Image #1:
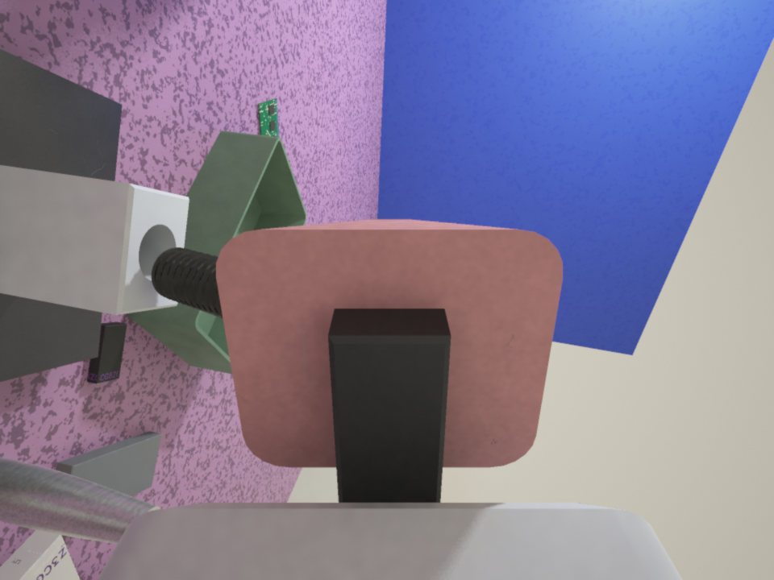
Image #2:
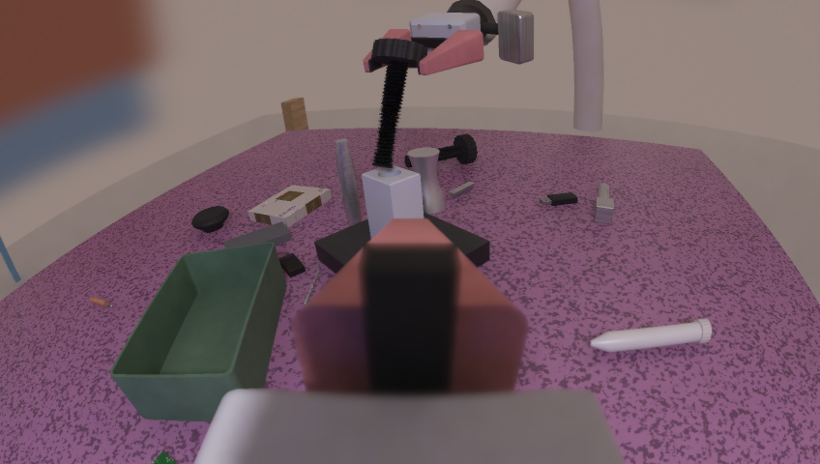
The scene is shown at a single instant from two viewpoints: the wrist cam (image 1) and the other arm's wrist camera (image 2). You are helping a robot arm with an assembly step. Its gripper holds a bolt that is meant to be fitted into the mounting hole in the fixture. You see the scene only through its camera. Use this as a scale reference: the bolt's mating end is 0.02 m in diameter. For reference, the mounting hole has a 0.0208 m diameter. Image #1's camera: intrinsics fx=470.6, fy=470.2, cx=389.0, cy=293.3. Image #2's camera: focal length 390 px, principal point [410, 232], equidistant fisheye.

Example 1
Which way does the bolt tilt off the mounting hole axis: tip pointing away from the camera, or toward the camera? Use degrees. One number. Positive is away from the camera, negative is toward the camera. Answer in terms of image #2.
-14

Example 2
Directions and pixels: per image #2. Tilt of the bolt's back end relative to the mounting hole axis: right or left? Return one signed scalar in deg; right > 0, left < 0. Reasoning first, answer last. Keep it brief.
Tip at [382, 166]
50 mm back along its center line: [390, 110]
If it were straight, that would be at [375, 111]
The difference has a component of 15.0 px right
At about 1.17 px/mm, that's 15.0 / 1.17 = 12.8 mm
Its back end leans asin(12.8 / 50) = 15° that way, so its tip points left
Answer: +15

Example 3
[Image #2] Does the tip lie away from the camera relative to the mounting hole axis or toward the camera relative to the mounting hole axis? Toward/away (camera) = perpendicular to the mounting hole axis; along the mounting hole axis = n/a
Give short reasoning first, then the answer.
Image #2: tip at [382, 166], mounting hole at [389, 173]
Image #1: tip at [174, 272], mounting hole at [158, 252]
Let g be the gap along the axis, d the offset away from image #2's camera, and s the offset to the right in image #2
s ≈ -5.7 mm
In image #2 it looks 6.6 mm out along the axis: 0.94 g + 0.33 d = 6.6
In image #1 it looks 6.2 mm across the axis (down is positive): 0.88 d - 0.48 s = 6.2
Solving: g = 5.6 mm, d = 3.9 mm
Answer: away
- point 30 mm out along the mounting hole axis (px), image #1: [235, 265]
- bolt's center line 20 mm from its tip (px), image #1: [211, 284]
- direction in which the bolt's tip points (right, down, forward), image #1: [-0.85, -0.22, 0.47]
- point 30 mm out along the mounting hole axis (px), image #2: [385, 140]
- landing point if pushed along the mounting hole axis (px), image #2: [383, 172]
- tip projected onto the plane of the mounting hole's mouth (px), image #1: [160, 270]

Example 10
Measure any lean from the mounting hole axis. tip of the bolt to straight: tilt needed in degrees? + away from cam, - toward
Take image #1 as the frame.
-20°

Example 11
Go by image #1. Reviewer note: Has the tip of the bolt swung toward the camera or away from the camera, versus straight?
The tip has swung 20° away from the camera.

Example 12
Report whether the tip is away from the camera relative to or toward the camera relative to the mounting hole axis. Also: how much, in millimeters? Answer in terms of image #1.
away, 3.2 mm

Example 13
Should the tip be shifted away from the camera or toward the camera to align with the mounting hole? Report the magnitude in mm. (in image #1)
toward, 3.2 mm
